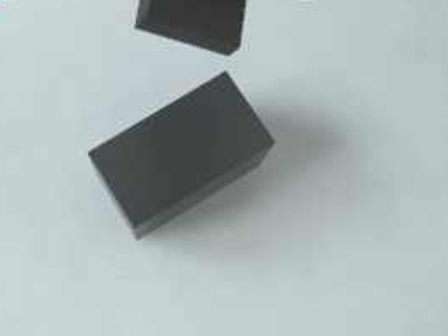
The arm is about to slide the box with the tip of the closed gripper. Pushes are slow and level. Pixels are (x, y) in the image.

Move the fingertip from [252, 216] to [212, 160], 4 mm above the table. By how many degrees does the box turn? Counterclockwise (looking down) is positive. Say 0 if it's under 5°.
31
